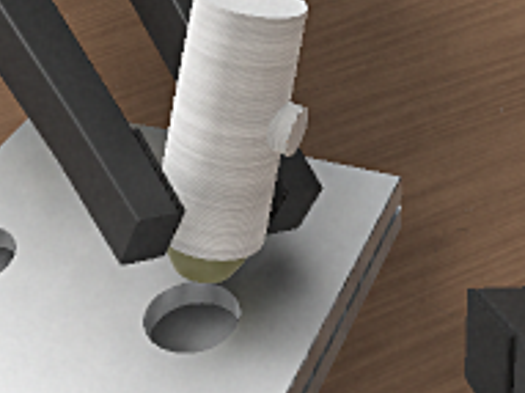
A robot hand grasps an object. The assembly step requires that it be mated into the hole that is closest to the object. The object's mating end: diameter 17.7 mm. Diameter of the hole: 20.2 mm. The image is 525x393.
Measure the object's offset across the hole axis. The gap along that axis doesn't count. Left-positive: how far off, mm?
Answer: -4.3 mm
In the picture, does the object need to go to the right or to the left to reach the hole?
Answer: It needs to go to the left.
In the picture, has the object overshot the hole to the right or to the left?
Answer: It has overshot to the right.
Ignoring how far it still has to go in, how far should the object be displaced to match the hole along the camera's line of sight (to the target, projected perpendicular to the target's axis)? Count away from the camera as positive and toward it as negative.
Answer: -8.7 mm
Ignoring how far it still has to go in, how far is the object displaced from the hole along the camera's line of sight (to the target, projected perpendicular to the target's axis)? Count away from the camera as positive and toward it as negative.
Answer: +8.7 mm
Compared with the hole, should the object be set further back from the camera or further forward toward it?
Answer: Further forward
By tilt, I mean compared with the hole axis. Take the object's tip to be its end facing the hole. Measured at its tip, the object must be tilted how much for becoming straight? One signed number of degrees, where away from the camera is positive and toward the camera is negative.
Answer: +8°
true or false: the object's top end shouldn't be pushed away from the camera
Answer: true
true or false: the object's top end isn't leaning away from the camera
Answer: false
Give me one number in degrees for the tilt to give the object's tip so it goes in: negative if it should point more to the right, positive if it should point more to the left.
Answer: -17°
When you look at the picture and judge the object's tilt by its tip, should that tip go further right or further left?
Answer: The tip should go further right.
